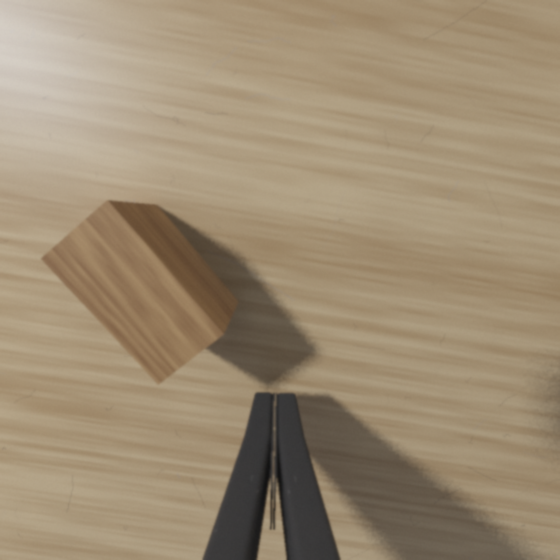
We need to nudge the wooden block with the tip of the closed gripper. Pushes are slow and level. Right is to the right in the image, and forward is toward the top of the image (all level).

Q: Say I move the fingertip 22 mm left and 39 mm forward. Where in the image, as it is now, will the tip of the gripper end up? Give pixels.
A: [208, 304]

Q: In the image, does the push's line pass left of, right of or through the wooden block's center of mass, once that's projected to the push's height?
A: Right of it

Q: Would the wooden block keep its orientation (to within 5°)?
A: No.
